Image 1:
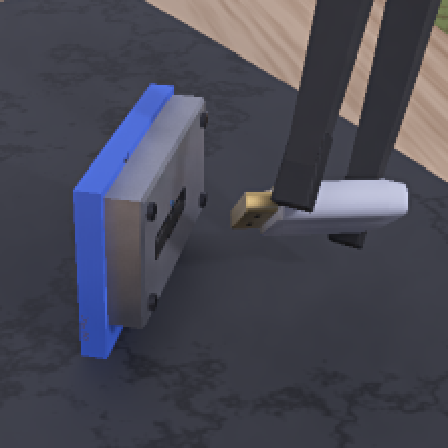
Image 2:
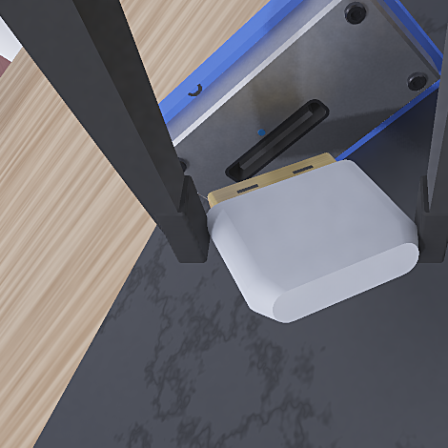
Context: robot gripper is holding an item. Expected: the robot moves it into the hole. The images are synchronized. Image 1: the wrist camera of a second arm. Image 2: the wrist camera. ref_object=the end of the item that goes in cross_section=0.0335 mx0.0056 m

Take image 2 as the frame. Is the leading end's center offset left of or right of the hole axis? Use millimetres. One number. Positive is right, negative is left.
-3.2

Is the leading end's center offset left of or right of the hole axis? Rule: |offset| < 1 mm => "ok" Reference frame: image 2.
left

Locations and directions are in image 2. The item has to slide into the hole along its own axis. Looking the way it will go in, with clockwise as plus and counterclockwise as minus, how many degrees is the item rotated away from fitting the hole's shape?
+36°

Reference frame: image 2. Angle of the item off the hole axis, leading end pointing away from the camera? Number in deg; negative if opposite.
10

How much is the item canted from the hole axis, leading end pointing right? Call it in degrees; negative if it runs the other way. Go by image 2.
-15

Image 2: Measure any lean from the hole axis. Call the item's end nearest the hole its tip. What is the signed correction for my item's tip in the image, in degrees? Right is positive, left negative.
15°

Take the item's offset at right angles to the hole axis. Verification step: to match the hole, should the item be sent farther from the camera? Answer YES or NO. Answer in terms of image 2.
YES

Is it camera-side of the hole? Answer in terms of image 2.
Yes.
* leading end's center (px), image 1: (238, 211)
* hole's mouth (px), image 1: (170, 221)
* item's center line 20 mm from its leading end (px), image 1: (308, 209)
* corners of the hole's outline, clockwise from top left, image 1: (184, 186), (184, 204), (156, 259), (156, 240)
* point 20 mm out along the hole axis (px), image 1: (240, 229)
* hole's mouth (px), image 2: (276, 143)
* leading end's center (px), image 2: (271, 180)
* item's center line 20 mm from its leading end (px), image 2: (302, 221)
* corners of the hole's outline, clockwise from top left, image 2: (226, 172), (314, 100), (328, 112), (241, 182)
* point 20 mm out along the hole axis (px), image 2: (286, 192)
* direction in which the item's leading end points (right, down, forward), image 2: [-0.46, -0.56, 0.69]
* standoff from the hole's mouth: 19.3 mm
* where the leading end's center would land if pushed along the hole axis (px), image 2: (262, 132)
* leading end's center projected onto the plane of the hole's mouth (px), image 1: (170, 203)

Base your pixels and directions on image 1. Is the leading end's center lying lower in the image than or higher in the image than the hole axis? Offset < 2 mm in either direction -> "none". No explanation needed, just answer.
higher

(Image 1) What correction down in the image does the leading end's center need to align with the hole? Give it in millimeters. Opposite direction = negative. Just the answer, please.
4.9
